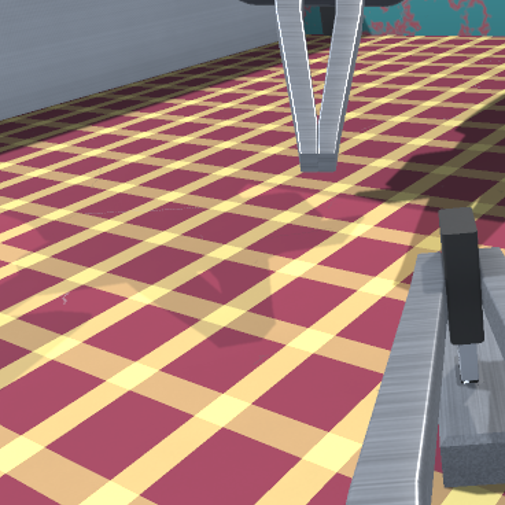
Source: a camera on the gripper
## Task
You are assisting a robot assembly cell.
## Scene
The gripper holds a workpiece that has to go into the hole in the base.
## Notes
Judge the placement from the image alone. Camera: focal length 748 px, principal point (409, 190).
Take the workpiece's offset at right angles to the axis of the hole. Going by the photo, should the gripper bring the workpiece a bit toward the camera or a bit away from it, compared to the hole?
A bit away from the camera, 1.7 mm.
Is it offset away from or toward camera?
Toward
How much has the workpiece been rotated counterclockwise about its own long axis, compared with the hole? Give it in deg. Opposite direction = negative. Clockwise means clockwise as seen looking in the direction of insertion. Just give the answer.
1
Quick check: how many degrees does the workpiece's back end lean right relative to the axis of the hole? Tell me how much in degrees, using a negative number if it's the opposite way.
0
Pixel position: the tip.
(468, 367)
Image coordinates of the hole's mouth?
(468, 369)
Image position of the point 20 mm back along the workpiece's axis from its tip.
(463, 301)
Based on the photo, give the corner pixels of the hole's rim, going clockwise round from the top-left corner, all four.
(458, 357), (475, 356), (479, 382), (461, 383)
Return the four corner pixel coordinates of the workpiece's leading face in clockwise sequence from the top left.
(458, 355), (474, 354), (479, 380), (461, 382)
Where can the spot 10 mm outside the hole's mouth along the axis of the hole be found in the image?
(466, 337)
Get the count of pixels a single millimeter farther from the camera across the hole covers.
2.2
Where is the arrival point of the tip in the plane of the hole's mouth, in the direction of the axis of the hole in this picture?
(468, 373)
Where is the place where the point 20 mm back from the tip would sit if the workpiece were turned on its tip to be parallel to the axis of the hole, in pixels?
(463, 301)
